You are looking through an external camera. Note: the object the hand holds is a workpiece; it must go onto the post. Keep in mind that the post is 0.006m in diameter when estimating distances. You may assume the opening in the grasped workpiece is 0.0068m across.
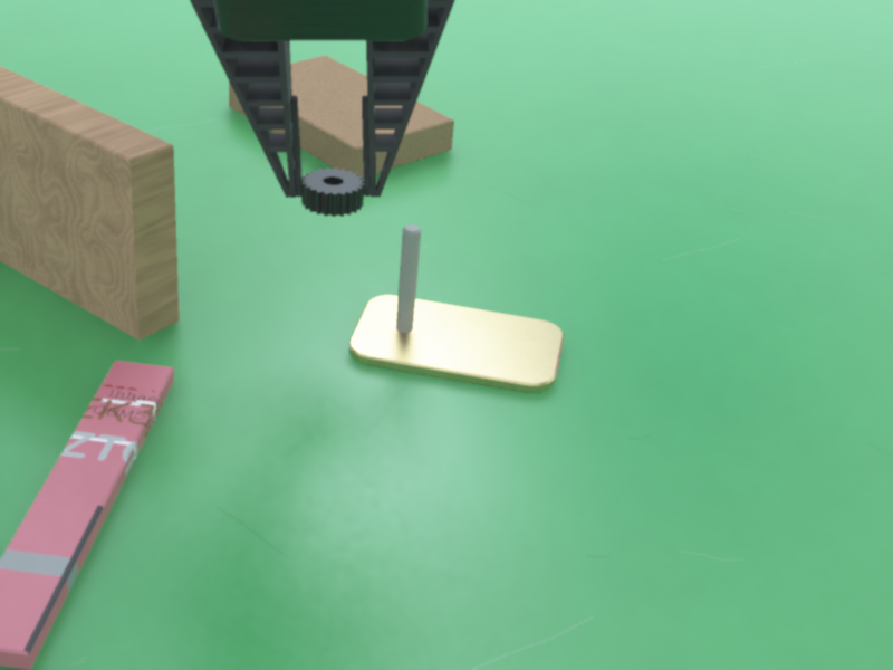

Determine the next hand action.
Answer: Shift the workpiece 26.1 mm to the right and 10.1 mm nearer to the camera. Then slide it straight on.
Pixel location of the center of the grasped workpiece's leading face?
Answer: (332, 203)
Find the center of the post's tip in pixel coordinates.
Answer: (412, 227)
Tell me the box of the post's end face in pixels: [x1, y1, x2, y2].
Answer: [405, 224, 418, 231]
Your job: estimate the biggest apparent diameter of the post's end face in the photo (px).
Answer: 14
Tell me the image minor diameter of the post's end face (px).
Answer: 6
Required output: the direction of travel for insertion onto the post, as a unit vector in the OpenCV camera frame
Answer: [-0.08, 0.84, 0.54]
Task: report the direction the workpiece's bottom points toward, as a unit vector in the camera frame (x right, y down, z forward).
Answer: [-0.08, 0.85, 0.53]
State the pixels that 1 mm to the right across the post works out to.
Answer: 3.1
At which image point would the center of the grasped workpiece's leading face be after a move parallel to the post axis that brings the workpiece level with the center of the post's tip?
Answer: (332, 208)
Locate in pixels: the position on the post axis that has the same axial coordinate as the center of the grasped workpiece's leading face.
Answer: (412, 222)
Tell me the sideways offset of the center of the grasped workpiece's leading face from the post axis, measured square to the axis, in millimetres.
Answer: 28.0
